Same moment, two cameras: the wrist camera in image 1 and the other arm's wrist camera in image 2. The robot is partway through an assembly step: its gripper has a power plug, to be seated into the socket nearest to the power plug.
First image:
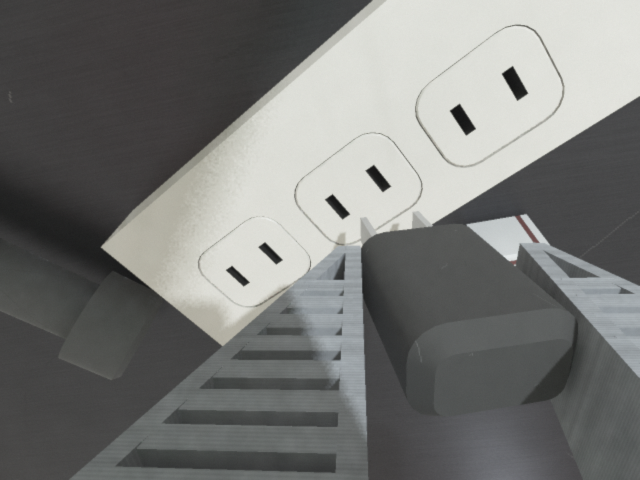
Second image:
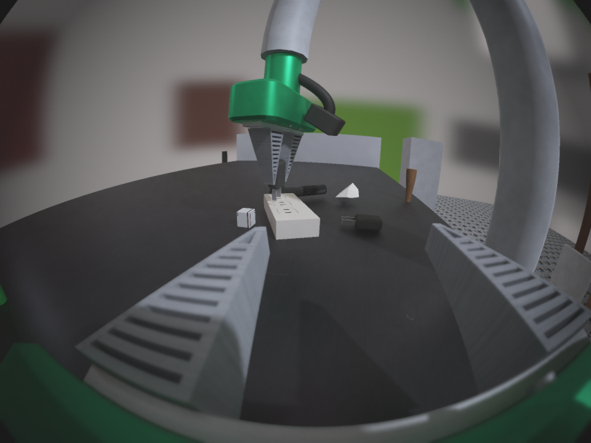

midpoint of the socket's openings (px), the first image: [357, 193]
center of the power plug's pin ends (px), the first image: [389, 225]
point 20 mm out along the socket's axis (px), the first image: [360, 233]
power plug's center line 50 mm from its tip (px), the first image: [492, 363]
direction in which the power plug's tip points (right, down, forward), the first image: [-0.14, -0.40, 0.91]
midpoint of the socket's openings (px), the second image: [282, 203]
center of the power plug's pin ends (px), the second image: [276, 198]
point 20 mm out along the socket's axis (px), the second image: [282, 189]
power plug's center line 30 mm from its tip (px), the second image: [276, 177]
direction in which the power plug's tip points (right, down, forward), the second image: [-0.06, 0.85, 0.53]
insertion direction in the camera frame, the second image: [-0.02, 0.94, 0.33]
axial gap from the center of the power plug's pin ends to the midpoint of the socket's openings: 8 mm
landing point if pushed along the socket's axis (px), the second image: [276, 204]
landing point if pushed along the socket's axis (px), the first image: [386, 210]
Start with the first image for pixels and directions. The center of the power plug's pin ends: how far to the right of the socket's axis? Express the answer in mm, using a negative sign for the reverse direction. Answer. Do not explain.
7
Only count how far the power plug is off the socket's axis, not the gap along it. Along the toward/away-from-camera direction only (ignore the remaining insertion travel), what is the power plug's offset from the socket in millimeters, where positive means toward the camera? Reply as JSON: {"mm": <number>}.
{"mm": -6}
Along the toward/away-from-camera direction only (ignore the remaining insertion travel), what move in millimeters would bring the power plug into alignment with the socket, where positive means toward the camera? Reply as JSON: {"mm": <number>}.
{"mm": 6}
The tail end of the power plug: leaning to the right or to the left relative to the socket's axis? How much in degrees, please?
right, 11°
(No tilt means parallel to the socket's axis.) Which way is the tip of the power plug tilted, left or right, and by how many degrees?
Left, 11 degrees
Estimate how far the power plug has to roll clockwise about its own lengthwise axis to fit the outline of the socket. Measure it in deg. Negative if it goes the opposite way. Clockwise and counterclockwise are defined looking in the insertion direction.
-36
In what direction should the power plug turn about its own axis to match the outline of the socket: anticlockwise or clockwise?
anticlockwise
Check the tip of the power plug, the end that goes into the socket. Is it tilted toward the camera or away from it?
Away from it
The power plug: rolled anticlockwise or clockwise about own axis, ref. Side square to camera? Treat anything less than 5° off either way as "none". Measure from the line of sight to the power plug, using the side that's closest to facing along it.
clockwise
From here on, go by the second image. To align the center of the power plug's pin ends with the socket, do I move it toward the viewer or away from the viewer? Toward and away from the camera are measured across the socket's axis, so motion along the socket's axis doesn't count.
away
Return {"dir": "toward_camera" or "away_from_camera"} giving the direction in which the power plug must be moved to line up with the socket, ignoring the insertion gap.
{"dir": "away_from_camera"}
